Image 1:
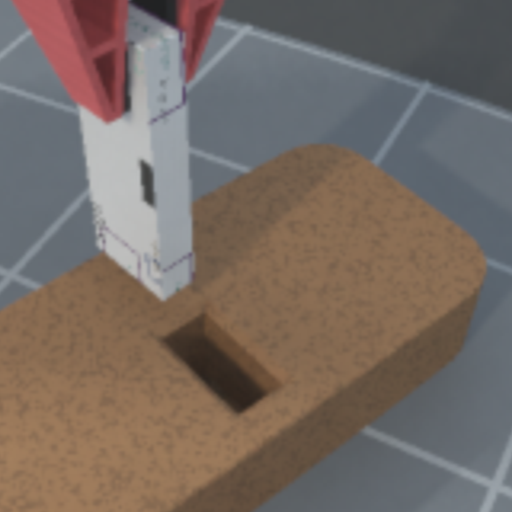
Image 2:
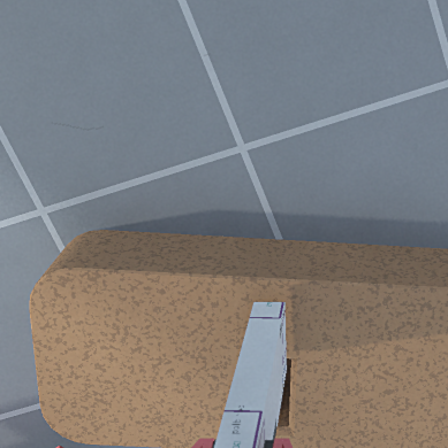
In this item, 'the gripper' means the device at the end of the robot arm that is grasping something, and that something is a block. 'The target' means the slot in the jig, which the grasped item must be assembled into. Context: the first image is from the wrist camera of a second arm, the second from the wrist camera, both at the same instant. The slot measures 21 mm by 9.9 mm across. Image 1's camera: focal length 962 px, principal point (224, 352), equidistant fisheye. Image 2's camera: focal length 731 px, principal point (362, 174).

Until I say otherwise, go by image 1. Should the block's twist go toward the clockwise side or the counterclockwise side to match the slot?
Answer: clockwise

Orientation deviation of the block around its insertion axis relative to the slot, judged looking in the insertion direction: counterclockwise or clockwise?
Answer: counterclockwise

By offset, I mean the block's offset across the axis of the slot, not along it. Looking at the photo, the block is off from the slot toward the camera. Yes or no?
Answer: No

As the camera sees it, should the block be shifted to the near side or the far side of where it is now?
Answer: the near side
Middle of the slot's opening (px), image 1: (220, 355)
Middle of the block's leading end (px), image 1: (145, 263)
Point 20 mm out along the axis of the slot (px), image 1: (222, 275)
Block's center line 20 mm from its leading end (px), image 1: (137, 178)
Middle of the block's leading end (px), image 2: (270, 335)
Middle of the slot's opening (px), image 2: (269, 396)
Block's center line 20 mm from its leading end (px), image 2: (259, 389)
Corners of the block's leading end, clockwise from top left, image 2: (254, 301), (285, 301), (286, 368), (256, 368)
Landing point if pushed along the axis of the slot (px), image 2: (272, 323)
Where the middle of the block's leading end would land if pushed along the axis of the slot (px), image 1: (146, 283)

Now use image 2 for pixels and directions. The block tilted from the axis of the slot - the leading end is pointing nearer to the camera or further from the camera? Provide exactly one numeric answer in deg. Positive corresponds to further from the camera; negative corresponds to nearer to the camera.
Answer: 1
